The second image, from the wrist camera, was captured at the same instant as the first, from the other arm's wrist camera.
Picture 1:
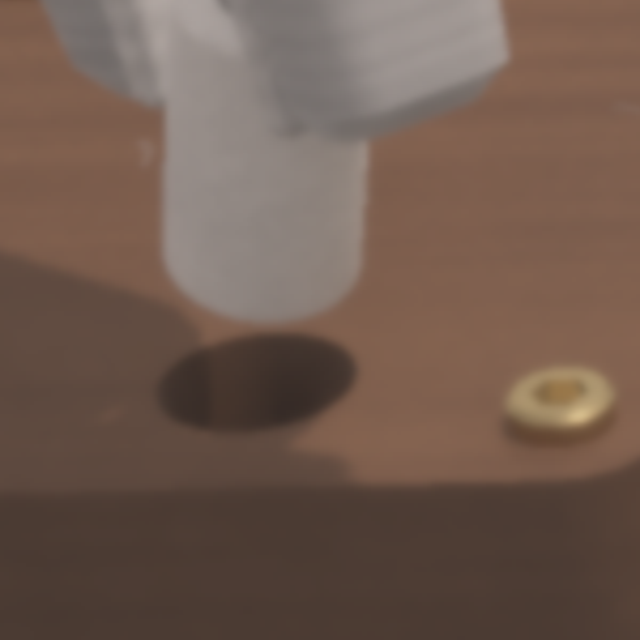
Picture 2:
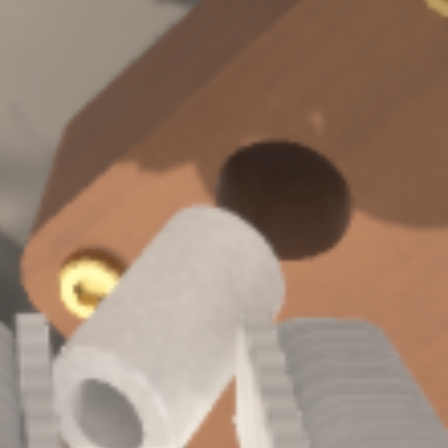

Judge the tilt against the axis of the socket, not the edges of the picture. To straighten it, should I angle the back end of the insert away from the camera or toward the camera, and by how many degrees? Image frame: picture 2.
Toward the camera, 3 degrees

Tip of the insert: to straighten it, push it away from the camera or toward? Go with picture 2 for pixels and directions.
Away

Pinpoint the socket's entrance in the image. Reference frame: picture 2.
(282, 200)

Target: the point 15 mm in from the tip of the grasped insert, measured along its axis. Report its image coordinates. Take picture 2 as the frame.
(116, 404)

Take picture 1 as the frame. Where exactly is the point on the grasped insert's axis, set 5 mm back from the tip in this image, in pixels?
(265, 176)

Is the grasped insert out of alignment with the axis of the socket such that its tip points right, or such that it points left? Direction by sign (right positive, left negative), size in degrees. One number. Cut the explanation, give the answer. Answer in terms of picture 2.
20

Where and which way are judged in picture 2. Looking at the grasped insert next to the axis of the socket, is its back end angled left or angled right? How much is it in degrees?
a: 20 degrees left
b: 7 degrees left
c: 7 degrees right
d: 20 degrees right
a

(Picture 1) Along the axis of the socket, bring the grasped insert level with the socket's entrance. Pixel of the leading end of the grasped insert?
(292, 408)

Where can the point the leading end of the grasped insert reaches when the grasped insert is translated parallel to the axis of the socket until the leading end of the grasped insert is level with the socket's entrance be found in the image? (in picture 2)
(233, 193)

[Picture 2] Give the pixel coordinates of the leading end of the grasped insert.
(222, 267)

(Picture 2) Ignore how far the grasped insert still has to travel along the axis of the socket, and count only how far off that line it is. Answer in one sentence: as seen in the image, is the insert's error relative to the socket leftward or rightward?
Its error is leftward.

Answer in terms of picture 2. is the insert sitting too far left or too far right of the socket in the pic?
too far left

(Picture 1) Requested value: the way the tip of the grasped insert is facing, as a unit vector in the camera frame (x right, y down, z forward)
[-0.22, 0.61, 0.76]

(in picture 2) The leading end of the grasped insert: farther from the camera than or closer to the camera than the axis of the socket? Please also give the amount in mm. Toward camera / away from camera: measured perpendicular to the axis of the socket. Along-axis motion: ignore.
farther, 0.2 mm

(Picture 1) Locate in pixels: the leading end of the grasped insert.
(262, 254)

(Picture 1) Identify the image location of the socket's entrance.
(257, 381)
